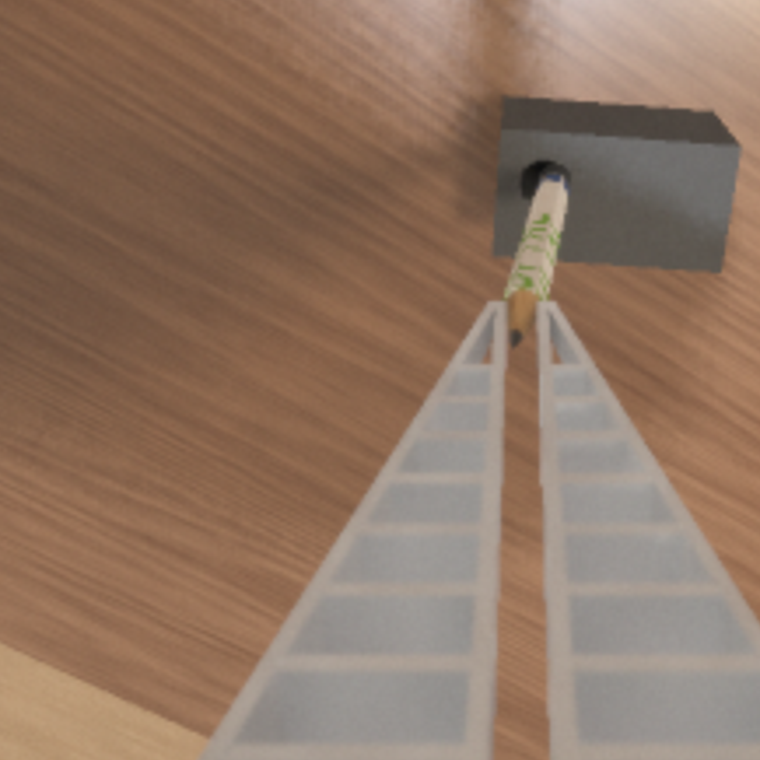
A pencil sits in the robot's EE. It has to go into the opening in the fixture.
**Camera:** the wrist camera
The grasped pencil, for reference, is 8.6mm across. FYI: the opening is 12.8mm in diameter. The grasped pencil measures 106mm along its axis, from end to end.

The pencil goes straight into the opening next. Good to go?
Not yet. Tilt the pencil's rear end 5.9 degrees to the right, pivoting on its leading end. Move the pencil 3.9 mm to the left and 1.5 mm away from the viewer. Then push it straight in.
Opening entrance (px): (542, 183)
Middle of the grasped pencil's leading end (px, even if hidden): (556, 177)
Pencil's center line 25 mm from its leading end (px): (549, 205)
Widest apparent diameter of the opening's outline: 45 px
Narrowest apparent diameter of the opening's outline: 43 px
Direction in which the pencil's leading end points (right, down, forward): [0.10, -0.34, 0.94]

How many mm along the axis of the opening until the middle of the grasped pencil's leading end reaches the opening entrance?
Hard to tell from this far: about 0 to 4 mm. A closer look would settle it.
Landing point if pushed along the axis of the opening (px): (556, 177)
